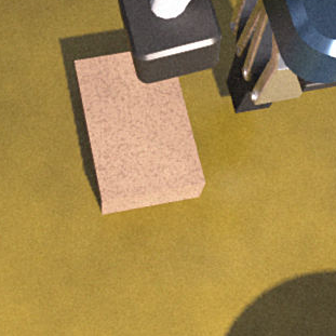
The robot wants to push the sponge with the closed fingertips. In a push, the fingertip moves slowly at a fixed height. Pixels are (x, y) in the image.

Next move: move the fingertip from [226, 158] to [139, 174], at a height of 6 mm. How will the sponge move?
It slides, and turns clockwise by about 35° (seen from above).
